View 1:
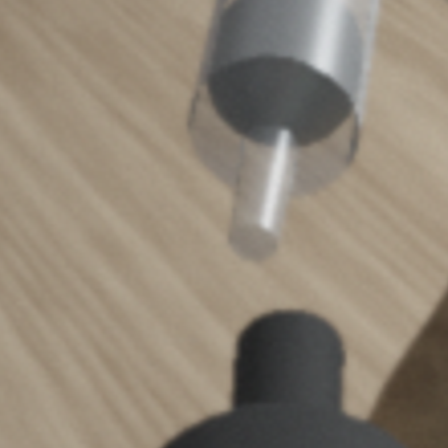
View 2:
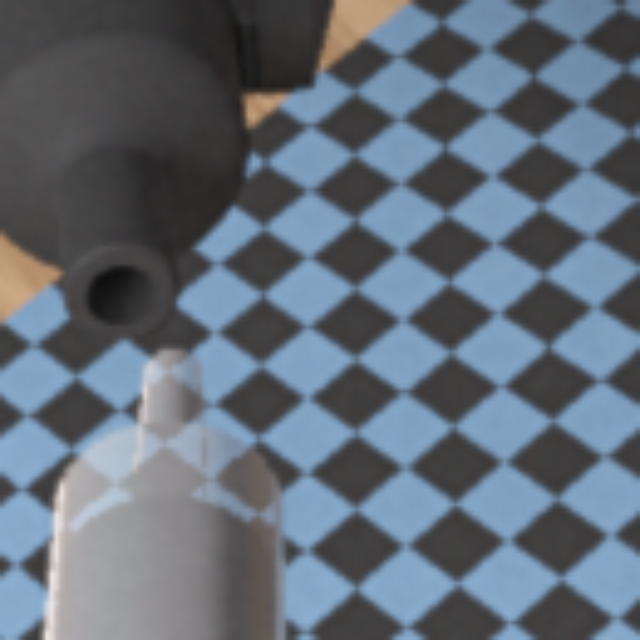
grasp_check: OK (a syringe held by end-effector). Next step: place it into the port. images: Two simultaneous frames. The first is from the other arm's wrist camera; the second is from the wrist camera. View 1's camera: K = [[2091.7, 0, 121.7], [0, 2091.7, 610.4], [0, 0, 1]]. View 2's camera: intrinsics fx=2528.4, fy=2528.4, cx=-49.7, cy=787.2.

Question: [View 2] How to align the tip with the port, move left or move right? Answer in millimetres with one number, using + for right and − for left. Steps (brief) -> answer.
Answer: Tip at (174, 372), port at (121, 295)
Gap along the axis ≈ 11.8 mm
Pushed straight in, it lands at (164, 276)
Its miss has a component of 44.5 px right
Scale that way ≈ 13.36 px/mm
Offset = 44.5 / 13.36 = 3.3 mm
=> -3.3

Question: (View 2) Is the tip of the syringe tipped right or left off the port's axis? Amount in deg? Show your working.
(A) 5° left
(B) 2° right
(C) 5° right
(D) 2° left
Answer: Tip at (174, 372)
20 mm back along its center line: (167, 553)
If it were straight, that would be at (192, 555)
The difference has a component of 24.8 px left
At about 15.18 px/mm, that's 24.8 / 15.18 = 1.6 mm
Its back end leans asin(1.6 / 20) = 5° that way, so its tip points right
=> C

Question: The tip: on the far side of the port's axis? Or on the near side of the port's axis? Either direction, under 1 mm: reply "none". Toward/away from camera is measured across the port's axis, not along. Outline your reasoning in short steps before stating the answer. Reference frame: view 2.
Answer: View 2: tip at (174, 372), port at (121, 295)
View 1: tip at (252, 242), port at (289, 348)
Let g be the gap along the axis, d the offset away from view 2's camera, and s the offset to the right in view 2
s ≈ 3.3 mm
In view 2 it looks 5.7 mm out along the axis: 0.58 g + 0.82 d - 0.01 s = 5.7
In view 1 it looks 8.6 mm out along the axis: 0.65 g - 0.76 d - 0.02 s = 8.6
Solving: g = 11.8 mm, d = -1.3 mm
=> Near side

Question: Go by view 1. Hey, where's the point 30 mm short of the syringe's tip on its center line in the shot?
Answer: (290, 37)

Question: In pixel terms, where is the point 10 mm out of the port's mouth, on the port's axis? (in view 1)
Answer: (292, 269)

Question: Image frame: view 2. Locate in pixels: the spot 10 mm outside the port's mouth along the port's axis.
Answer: (127, 376)

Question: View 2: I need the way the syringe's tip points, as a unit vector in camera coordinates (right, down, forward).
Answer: [0.08, -0.71, 0.70]

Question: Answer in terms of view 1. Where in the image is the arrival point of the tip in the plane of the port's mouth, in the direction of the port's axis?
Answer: (247, 335)
